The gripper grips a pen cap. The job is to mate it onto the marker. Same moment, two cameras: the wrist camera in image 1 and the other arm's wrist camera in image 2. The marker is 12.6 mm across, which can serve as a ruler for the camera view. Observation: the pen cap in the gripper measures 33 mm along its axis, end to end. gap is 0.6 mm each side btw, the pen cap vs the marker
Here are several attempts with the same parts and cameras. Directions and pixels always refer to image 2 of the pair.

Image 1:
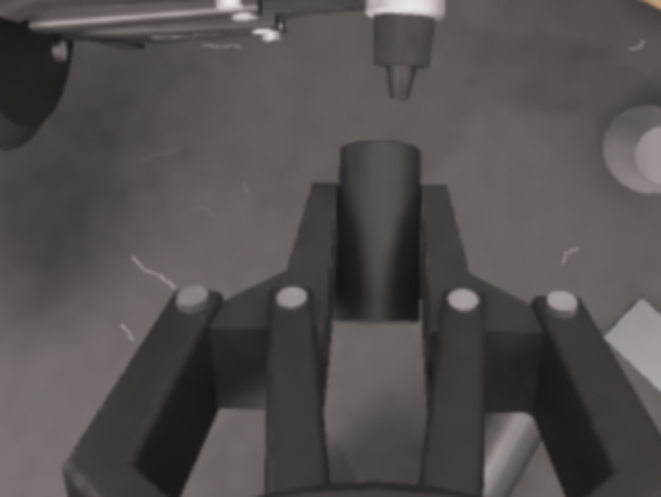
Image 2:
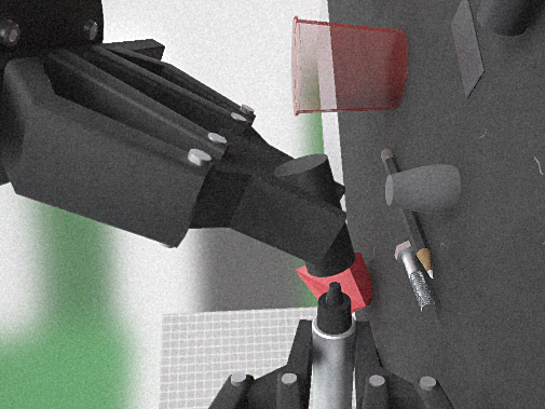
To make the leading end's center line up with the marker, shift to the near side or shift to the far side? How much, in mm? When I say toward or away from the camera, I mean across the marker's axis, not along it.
far side, 3 mm
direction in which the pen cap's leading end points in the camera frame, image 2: [0.27, 0.83, 0.48]

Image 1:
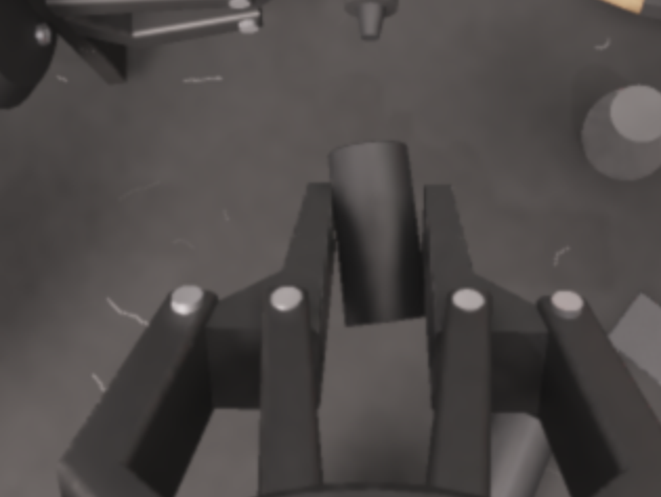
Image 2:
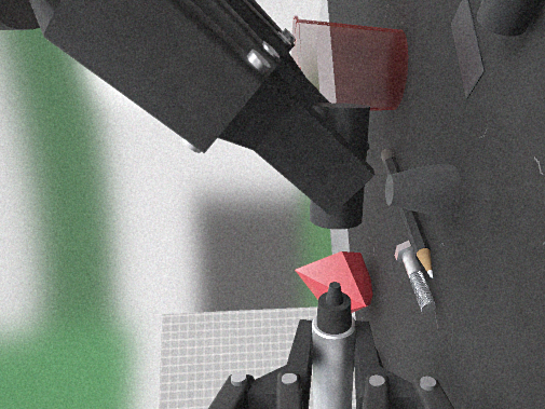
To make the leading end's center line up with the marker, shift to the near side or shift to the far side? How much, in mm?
0 mm
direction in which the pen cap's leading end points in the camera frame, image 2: [-0.03, 0.90, 0.43]

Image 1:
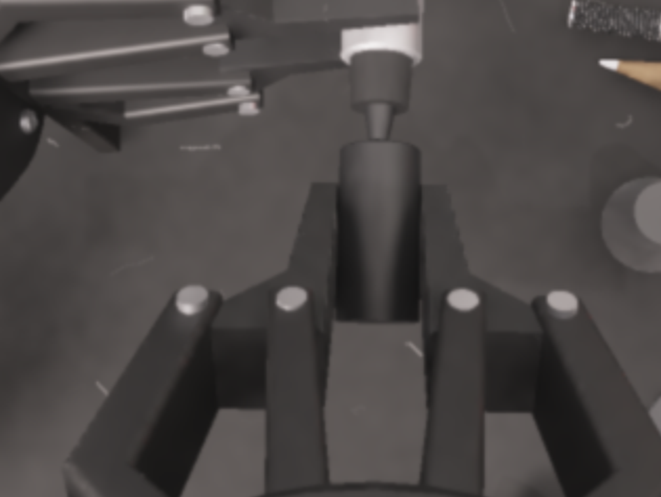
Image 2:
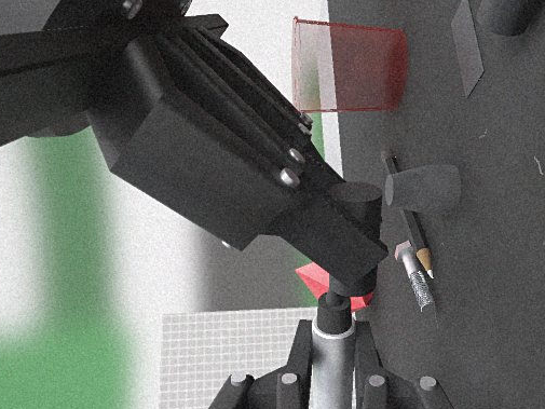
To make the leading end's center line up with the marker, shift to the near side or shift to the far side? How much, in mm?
0 mm
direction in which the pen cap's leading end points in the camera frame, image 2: [0.00, 0.84, 0.54]
